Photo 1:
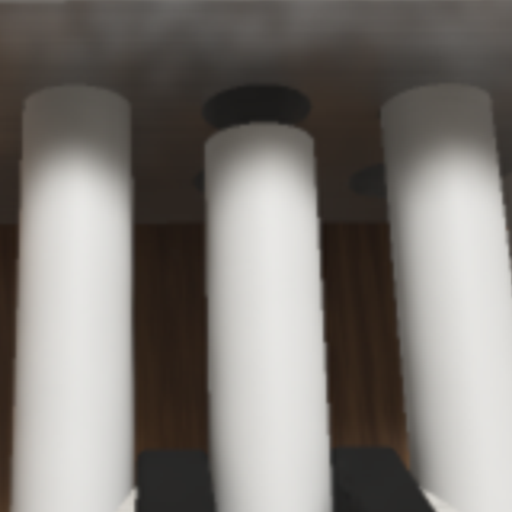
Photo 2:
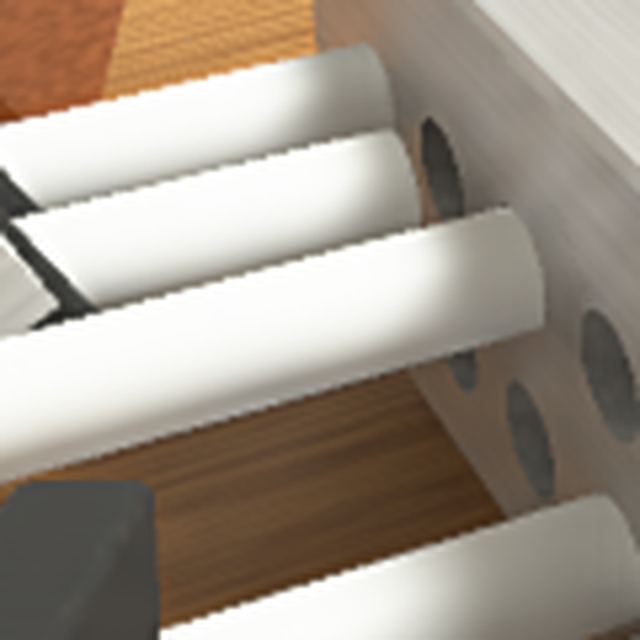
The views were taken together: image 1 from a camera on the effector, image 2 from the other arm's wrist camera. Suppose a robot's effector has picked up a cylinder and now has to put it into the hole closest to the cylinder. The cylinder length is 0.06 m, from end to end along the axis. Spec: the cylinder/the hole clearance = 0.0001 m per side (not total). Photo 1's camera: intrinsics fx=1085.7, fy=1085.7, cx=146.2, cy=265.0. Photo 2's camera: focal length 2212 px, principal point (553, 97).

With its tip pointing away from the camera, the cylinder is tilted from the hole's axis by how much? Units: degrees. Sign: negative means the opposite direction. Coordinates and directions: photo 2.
0
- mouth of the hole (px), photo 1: (256, 110)
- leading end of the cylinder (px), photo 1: (258, 147)
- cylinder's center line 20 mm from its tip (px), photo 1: (265, 338)
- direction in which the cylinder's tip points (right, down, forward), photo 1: [0.00, -0.95, 0.32]
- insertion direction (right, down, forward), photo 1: [-0.01, -0.95, 0.32]
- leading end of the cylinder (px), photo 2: (401, 186)
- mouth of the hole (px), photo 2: (442, 175)
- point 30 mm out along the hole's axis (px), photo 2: (129, 256)
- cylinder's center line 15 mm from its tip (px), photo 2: (245, 225)
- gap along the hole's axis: 0.0041 m
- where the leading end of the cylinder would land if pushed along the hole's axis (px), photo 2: (442, 175)
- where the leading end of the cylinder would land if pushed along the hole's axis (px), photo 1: (257, 110)
